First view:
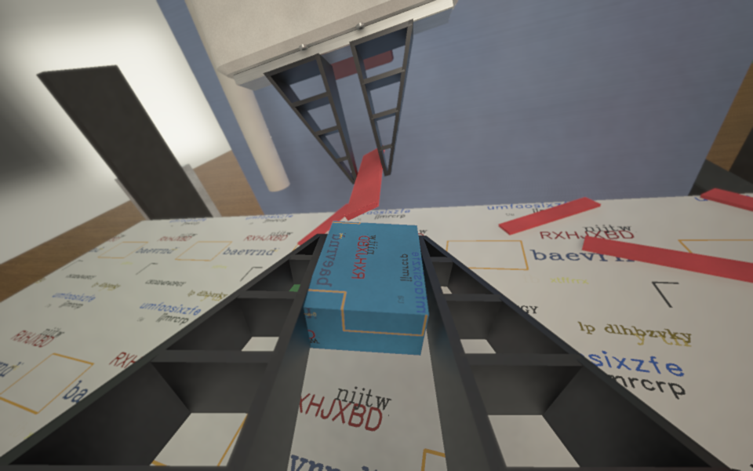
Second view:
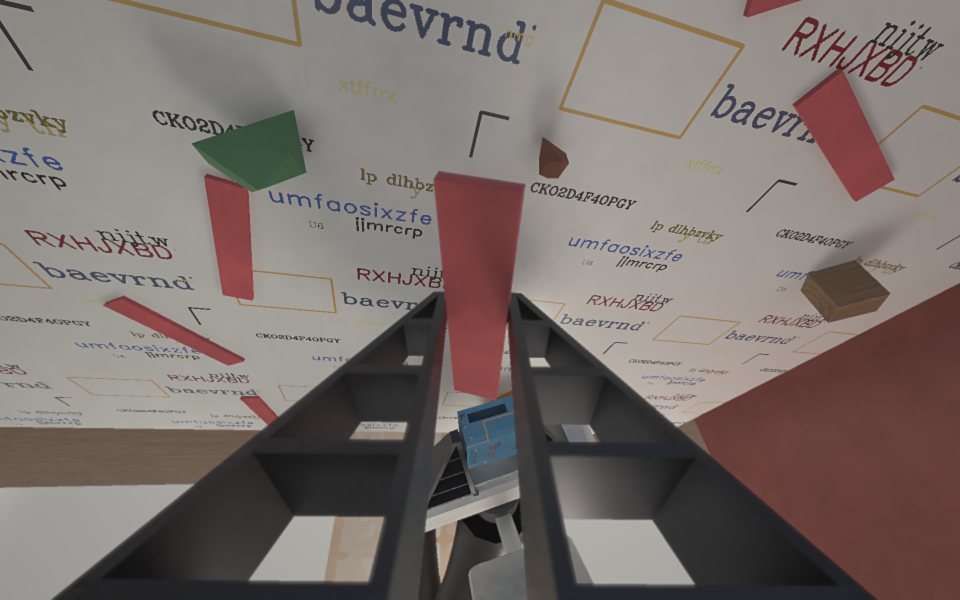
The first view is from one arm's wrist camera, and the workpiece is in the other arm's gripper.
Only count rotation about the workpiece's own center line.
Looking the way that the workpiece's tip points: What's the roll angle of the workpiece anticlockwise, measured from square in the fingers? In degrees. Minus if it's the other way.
-13.6
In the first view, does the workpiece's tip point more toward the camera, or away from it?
toward
